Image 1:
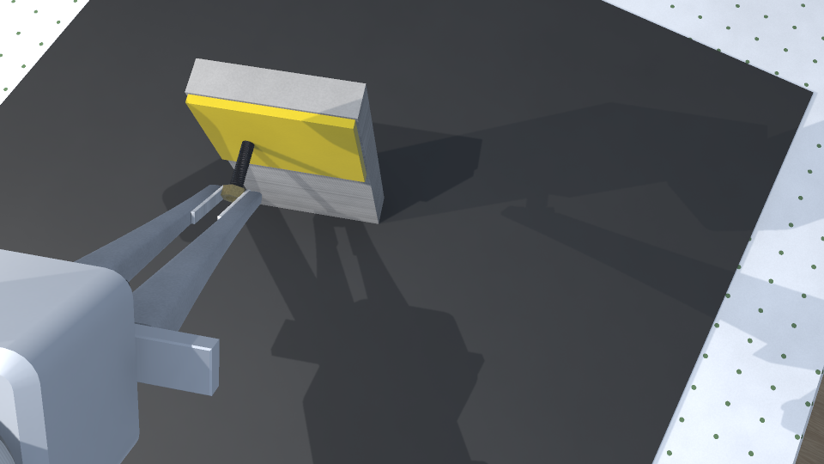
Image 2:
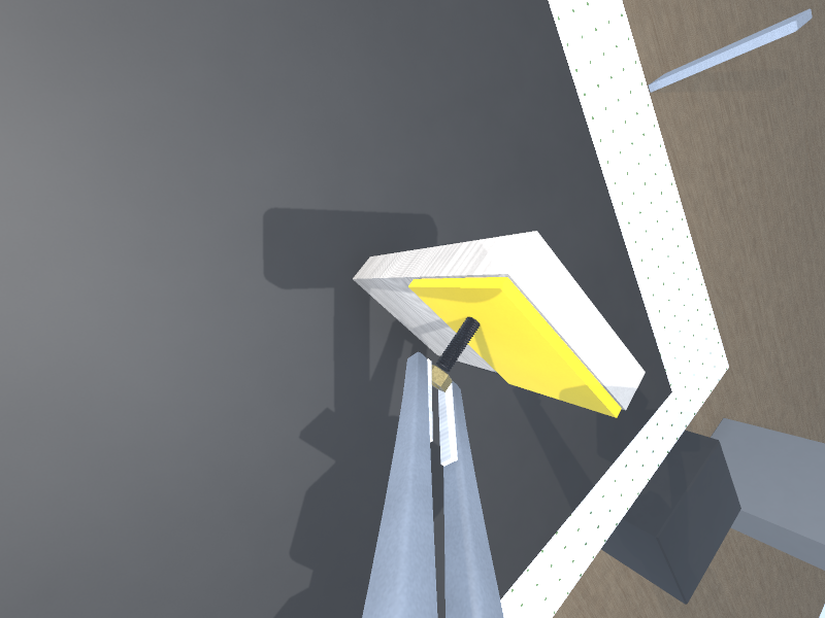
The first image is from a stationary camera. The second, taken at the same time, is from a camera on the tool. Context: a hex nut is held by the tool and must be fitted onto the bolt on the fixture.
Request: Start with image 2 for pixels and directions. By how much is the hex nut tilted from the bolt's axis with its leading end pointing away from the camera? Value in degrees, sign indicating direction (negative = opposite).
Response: 0
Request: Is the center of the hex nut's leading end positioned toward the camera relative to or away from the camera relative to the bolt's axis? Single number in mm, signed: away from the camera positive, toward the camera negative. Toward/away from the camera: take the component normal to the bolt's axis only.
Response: 0.1
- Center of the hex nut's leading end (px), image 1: [235, 188]
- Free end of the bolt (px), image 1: [236, 185]
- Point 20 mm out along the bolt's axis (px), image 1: [224, 226]
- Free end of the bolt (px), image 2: [442, 367]
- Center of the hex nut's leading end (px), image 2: [440, 371]
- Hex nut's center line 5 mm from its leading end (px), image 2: [432, 383]
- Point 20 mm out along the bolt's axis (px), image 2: [410, 415]
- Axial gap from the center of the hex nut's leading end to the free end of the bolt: 1.6 mm
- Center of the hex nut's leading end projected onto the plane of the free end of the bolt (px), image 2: [442, 367]
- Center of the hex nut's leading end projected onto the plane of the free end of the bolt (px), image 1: [236, 185]
